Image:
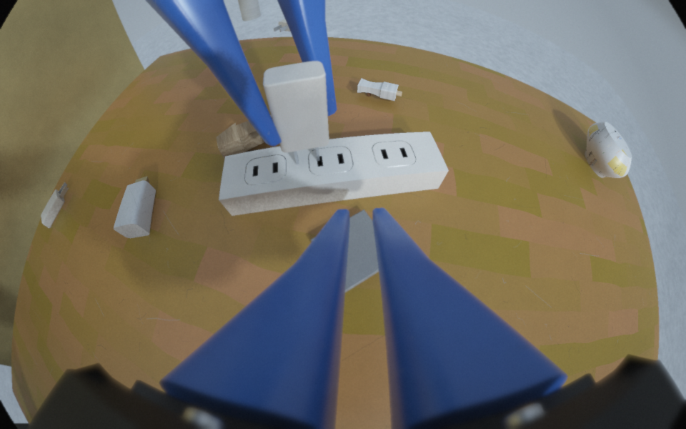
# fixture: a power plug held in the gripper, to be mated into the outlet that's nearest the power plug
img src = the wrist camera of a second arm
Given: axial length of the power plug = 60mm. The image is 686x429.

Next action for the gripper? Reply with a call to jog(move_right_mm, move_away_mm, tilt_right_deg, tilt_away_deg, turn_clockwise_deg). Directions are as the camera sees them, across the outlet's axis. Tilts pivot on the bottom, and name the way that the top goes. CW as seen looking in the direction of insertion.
jog(13.5, -2.9, 0, 0, 3)
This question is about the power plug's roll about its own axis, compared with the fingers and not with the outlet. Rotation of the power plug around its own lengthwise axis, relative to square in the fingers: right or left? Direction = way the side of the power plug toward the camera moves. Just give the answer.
Left
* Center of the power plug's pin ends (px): (307, 158)
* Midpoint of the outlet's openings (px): (330, 159)
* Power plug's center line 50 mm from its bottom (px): (296, 90)
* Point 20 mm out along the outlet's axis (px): (328, 136)
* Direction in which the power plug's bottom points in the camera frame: [0.00, 0.45, 0.89]
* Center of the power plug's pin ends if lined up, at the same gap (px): (330, 159)
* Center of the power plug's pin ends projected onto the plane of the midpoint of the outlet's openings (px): (307, 159)
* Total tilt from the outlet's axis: 0°
